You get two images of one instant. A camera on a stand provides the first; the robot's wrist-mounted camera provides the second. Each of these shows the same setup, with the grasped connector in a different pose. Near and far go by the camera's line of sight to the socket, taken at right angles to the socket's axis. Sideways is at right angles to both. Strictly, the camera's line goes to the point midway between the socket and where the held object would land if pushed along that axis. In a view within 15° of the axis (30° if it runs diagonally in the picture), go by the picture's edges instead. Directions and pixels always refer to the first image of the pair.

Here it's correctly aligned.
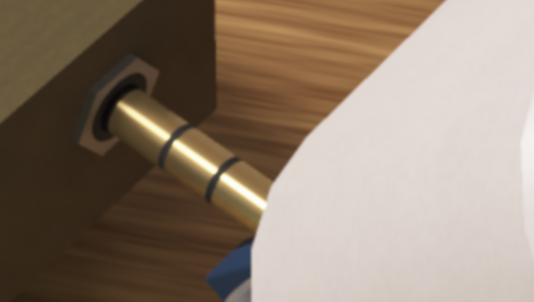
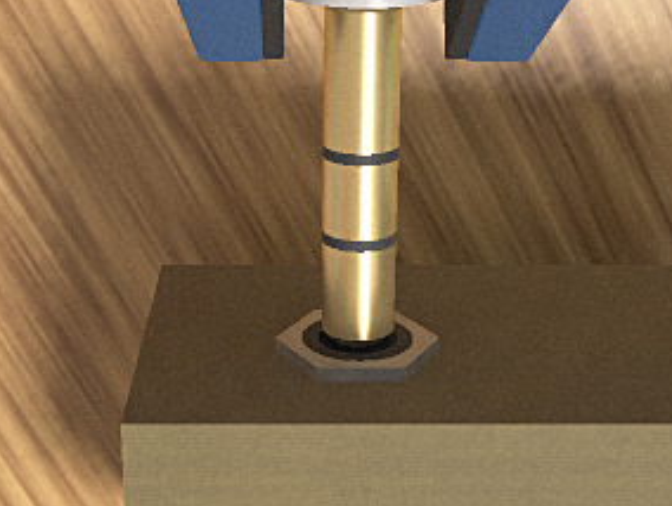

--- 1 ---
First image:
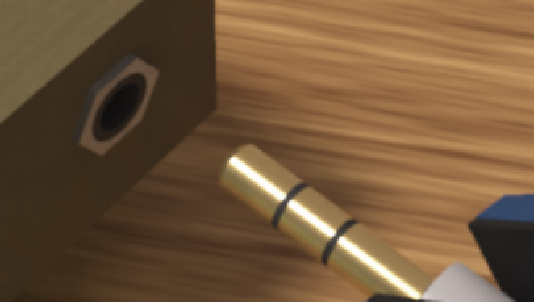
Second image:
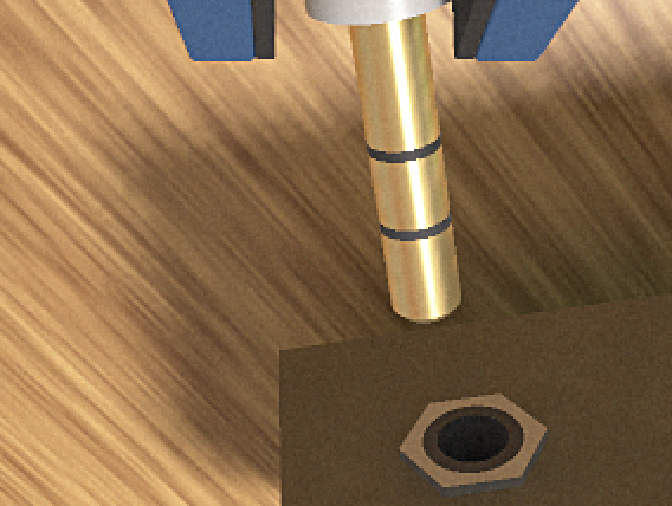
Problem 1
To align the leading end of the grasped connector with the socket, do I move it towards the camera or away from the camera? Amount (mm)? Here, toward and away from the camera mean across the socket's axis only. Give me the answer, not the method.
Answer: 1.2 mm towards
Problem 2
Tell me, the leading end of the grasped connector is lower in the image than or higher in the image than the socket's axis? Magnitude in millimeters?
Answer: 2.3 mm higher
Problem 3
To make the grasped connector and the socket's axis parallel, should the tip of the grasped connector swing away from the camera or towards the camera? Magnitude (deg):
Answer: 3 degrees away
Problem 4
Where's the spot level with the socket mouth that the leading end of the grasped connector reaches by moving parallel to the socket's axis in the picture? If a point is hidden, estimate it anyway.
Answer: (133, 94)
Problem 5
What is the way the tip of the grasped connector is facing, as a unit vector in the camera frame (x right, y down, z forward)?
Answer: [-0.78, -0.52, 0.36]

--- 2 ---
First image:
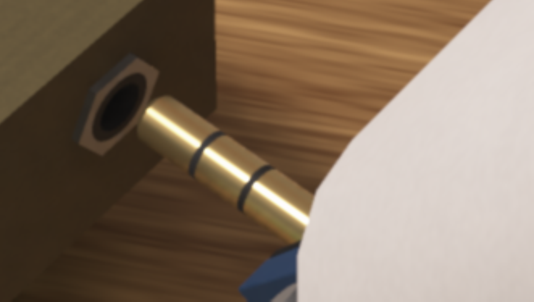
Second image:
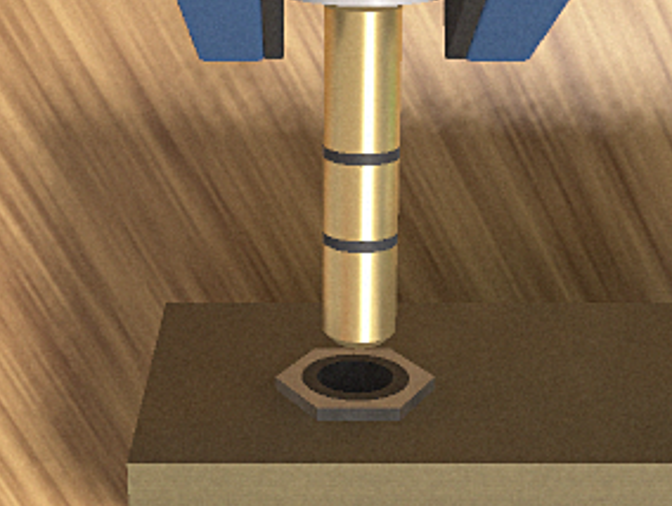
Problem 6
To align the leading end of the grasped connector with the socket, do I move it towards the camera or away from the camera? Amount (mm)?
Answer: 2.8 mm away
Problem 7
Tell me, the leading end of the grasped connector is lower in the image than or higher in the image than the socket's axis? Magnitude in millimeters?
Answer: 1.4 mm higher
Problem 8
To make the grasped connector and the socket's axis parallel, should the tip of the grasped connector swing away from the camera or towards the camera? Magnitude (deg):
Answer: 0 degrees
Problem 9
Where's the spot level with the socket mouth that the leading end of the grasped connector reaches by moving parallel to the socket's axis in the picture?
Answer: (117, 92)
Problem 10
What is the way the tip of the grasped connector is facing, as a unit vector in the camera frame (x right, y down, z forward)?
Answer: [-0.78, -0.48, 0.40]
